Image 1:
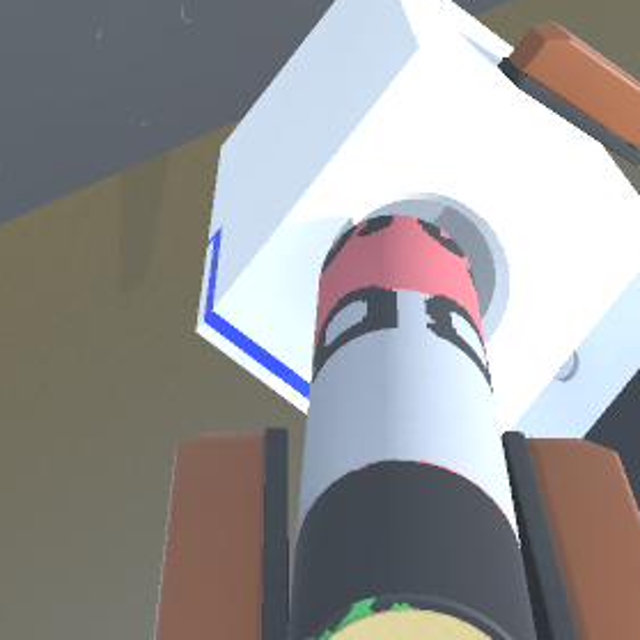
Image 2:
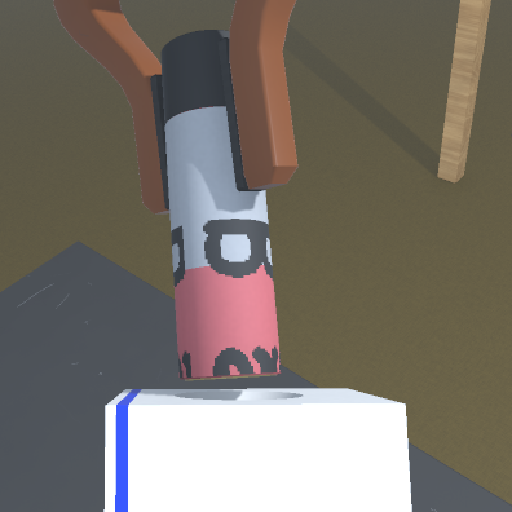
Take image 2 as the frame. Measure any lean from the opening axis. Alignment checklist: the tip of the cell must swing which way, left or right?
left
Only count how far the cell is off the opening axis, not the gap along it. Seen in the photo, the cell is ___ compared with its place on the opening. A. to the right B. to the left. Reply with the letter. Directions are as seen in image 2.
B
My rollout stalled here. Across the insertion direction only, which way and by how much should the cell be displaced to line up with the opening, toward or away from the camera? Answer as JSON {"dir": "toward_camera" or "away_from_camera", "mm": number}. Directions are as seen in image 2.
{"dir": "toward_camera", "mm": 2}
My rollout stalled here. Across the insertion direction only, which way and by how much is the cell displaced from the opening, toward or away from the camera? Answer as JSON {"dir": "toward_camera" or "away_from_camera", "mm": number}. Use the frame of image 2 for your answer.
{"dir": "away_from_camera", "mm": 2}
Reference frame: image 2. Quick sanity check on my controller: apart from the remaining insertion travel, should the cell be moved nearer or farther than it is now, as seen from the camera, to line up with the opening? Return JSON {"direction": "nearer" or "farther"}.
{"direction": "nearer"}
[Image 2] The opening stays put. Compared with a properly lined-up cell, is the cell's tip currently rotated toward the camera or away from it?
The tip is rotated 3° toward the camera.
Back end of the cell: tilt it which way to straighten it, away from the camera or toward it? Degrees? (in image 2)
Toward the camera, 3°
